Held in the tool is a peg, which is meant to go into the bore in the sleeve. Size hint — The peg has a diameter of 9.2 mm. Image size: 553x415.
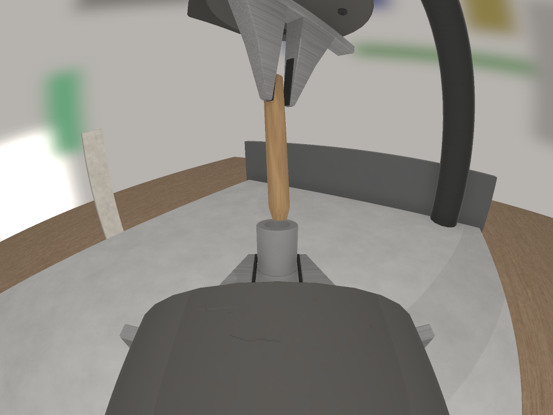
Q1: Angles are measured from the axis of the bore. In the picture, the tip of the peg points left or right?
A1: right
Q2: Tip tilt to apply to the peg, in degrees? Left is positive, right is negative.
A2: +3°
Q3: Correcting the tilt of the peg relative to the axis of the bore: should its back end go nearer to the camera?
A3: Yes
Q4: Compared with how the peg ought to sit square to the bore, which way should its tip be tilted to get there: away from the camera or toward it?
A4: Away from the camera
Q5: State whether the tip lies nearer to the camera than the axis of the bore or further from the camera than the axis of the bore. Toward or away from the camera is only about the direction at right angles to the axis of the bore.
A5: Nearer
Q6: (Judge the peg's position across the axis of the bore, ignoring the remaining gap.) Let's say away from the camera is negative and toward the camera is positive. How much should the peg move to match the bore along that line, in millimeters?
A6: -4.0 mm
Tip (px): (279, 219)
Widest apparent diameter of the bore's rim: 26 px
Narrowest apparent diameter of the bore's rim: 8 px
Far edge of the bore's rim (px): (277, 220)
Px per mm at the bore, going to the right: 2.2
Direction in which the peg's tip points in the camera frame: [0.05, 1.00, 0.07]
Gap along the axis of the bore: 3.3 mm
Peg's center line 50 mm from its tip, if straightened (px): (280, 102)
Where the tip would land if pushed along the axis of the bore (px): (279, 226)
